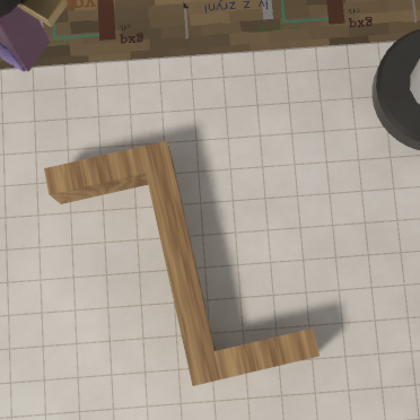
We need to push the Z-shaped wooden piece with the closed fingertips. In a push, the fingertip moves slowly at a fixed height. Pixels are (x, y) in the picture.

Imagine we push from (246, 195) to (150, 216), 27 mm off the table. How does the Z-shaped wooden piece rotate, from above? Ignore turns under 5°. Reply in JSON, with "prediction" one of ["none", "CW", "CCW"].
{"prediction": "CCW"}
